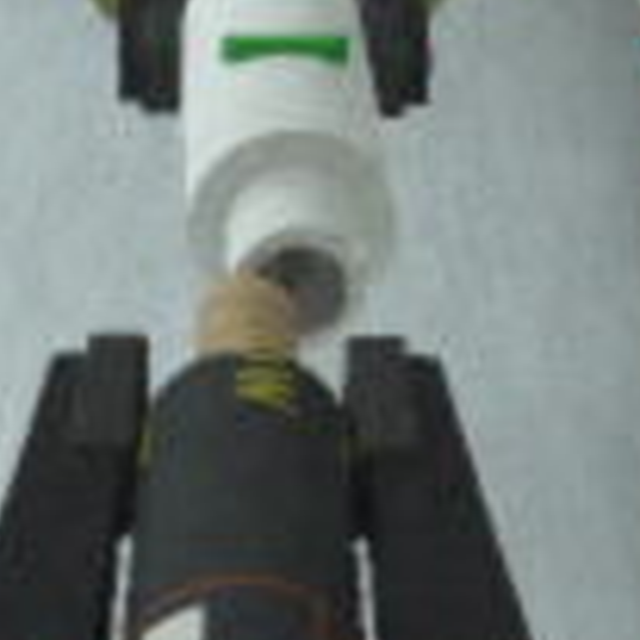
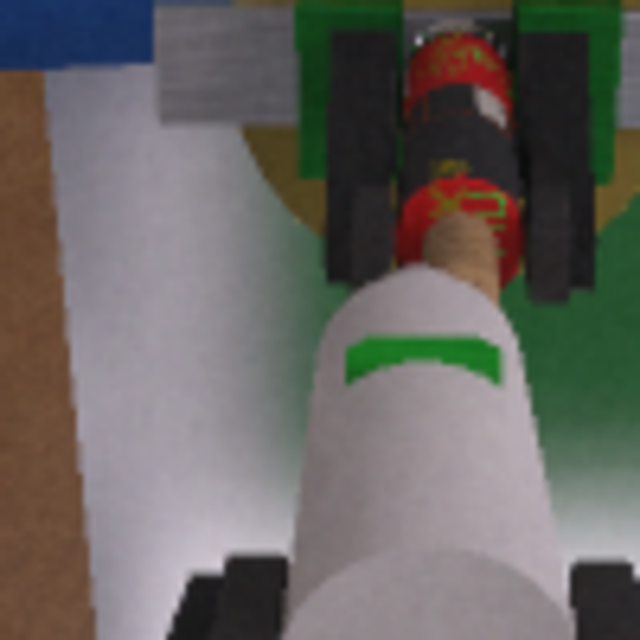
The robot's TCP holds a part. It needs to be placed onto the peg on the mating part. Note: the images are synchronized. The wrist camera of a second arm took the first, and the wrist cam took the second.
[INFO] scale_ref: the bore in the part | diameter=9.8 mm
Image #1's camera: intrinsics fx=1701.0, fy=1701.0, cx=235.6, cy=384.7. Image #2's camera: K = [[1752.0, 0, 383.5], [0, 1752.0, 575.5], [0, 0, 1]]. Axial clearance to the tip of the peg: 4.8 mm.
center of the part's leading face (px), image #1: (298, 291)
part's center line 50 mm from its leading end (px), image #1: (278, 98)
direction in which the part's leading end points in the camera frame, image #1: [0.02, 0.51, -0.86]
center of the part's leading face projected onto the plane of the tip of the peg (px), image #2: (417, 306)
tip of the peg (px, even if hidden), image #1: (247, 312)
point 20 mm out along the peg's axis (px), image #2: (461, 373)
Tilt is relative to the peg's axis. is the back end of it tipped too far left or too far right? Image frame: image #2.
right
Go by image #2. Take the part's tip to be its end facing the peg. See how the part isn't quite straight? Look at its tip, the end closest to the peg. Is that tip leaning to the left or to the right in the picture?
Left
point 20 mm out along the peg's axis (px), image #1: (248, 220)
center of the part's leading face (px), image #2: (417, 321)
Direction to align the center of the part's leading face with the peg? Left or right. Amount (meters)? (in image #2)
right, 0.0049 m
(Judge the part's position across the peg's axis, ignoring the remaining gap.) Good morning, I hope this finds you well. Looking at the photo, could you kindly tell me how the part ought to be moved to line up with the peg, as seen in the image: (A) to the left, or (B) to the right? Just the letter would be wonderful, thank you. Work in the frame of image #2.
B
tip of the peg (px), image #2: (460, 305)
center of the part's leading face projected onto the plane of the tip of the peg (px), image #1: (299, 315)
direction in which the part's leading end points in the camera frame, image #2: [0.00, -0.50, 0.87]
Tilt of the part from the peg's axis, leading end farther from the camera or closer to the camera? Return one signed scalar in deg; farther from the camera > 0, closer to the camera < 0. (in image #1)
0
